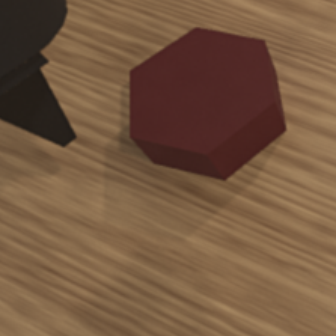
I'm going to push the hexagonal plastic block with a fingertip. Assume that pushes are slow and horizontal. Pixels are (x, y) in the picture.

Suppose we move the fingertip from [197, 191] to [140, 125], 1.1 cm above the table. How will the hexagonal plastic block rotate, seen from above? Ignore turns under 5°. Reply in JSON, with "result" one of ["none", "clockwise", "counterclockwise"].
{"result": "clockwise"}
